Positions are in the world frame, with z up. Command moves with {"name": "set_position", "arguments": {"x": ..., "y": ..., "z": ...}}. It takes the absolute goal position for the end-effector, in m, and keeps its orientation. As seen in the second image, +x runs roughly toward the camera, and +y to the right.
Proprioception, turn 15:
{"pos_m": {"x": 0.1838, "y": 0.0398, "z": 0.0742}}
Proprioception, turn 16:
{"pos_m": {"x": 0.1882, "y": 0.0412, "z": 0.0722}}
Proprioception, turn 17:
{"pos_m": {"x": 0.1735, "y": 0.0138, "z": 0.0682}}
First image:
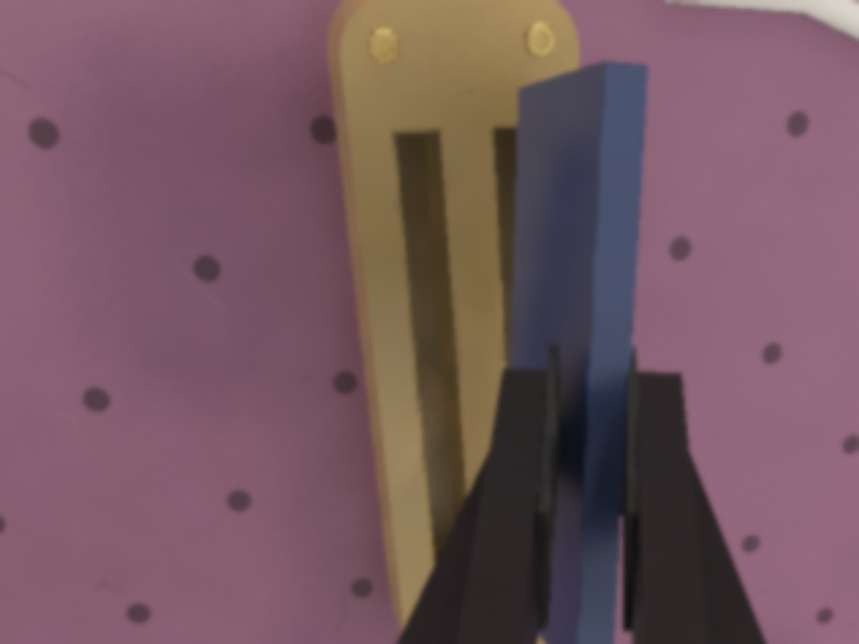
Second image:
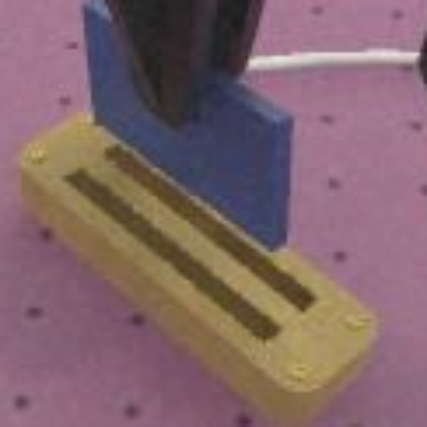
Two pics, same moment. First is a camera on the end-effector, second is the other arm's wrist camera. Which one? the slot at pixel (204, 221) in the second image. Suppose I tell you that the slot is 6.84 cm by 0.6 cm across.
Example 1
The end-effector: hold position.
{"name": "set_position", "arguments": {"x": 0.1735, "y": 0.0138, "z": 0.0682}}
